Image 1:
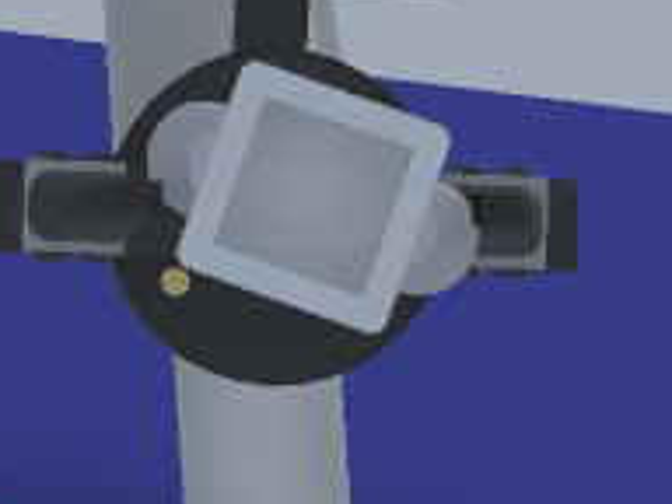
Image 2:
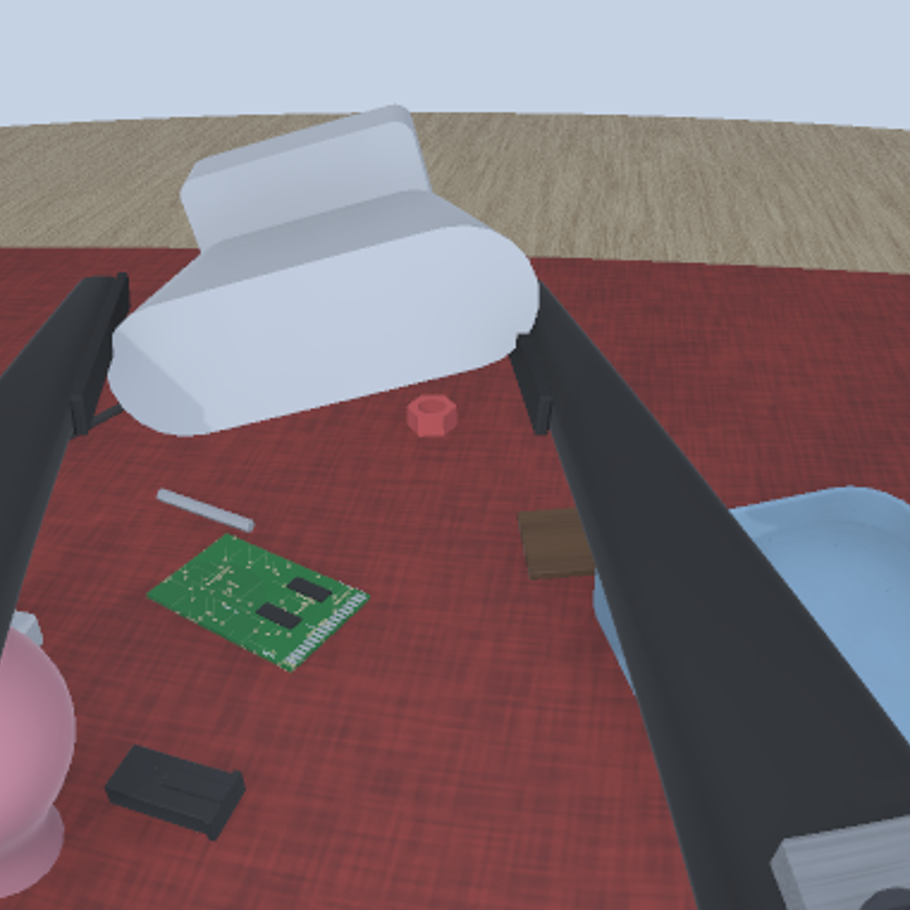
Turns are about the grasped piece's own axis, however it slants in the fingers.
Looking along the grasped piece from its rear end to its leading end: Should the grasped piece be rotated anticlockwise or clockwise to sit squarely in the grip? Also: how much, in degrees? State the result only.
17.9° clockwise
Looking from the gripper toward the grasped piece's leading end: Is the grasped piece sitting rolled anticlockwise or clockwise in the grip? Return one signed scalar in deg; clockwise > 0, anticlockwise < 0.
-17.9
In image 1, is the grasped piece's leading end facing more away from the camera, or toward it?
toward
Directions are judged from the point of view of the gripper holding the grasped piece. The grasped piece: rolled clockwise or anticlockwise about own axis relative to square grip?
anticlockwise
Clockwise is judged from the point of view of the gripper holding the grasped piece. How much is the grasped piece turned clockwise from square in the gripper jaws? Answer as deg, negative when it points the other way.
-17.9
